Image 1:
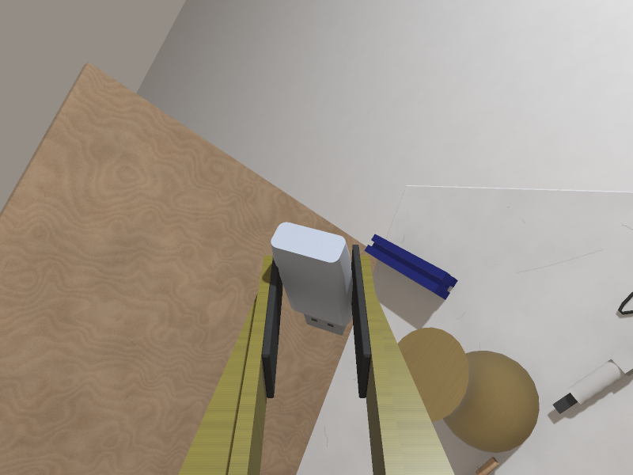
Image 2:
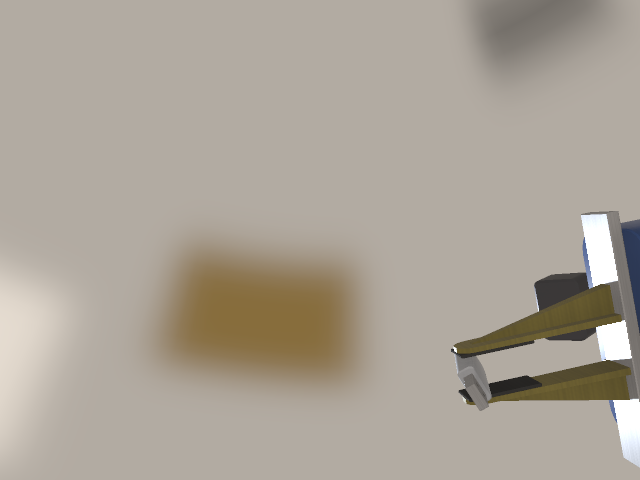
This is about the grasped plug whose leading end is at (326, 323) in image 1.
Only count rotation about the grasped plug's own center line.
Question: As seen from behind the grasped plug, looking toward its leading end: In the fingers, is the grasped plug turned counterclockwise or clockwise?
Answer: Clockwise
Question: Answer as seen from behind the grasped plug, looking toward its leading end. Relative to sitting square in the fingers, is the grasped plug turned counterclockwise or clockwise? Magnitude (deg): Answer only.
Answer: Clockwise, 22°
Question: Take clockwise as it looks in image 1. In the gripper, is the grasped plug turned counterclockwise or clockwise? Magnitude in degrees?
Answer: Clockwise, 22°
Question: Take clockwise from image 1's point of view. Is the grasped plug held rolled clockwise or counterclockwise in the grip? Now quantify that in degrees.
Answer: Clockwise, 22°
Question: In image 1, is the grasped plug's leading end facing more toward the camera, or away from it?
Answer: Away
